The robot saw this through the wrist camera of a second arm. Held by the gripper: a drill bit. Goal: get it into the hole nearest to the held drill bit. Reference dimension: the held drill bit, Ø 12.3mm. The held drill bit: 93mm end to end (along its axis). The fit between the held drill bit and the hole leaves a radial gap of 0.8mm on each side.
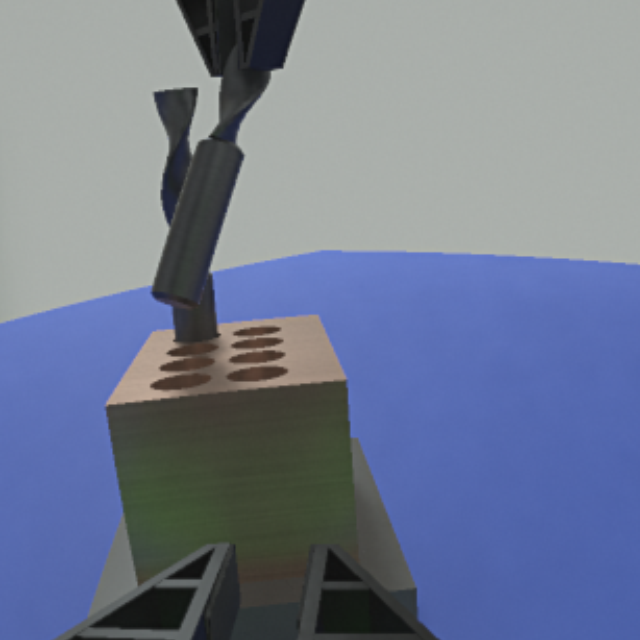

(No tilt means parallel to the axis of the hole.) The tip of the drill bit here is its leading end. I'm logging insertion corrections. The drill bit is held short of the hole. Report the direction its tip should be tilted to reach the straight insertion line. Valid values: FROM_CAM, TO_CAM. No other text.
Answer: FROM_CAM

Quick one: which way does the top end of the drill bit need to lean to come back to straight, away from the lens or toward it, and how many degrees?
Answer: Toward the lens, 16°

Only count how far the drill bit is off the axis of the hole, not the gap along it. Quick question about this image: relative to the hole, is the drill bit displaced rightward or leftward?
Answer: It's displaced leftward.

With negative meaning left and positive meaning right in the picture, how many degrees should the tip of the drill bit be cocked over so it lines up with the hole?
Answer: 22°

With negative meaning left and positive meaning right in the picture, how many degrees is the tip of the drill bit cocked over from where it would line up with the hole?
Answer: -22°

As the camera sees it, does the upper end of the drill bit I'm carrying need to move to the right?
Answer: No
